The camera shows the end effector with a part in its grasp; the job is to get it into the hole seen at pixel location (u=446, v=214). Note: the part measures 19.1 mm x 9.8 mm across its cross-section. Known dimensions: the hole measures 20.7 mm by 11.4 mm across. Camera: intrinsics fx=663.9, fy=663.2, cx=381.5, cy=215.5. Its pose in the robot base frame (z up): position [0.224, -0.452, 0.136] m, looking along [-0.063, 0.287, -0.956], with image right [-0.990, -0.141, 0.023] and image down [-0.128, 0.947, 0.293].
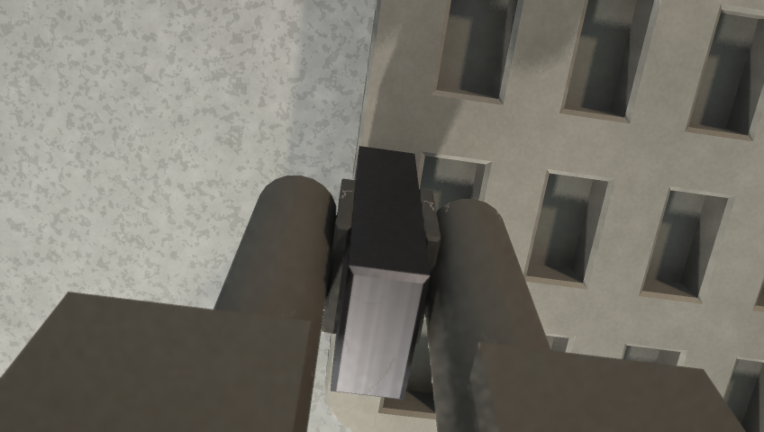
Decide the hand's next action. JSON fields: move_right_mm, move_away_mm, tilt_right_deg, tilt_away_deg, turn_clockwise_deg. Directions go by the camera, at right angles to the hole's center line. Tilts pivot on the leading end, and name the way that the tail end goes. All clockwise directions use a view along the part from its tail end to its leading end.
{"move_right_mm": 11.3, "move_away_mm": 7.1, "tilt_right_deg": 3, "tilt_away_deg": -8, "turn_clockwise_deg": 0}

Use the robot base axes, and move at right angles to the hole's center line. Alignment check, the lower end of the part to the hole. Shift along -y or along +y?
+y

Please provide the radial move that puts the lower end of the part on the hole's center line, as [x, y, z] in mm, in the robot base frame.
[-13.1, 2.4, 0.0]

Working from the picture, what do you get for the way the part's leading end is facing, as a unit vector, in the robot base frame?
[0.00, -0.16, -0.99]

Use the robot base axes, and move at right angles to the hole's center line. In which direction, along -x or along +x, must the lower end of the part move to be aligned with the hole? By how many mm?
13 mm -x
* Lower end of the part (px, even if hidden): [379, 197]
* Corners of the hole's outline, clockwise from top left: [425, 156], [486, 165], [466, 269], [407, 262]
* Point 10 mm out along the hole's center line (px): [453, 231]
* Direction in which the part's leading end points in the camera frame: [0.00, -0.44, 0.90]
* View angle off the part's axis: 24.4 deg
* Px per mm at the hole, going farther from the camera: 5.1
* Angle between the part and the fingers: 0.0 deg
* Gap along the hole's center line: 3 mm
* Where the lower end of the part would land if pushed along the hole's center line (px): [378, 193]
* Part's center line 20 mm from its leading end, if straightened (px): [381, 232]
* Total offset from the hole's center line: 13 mm
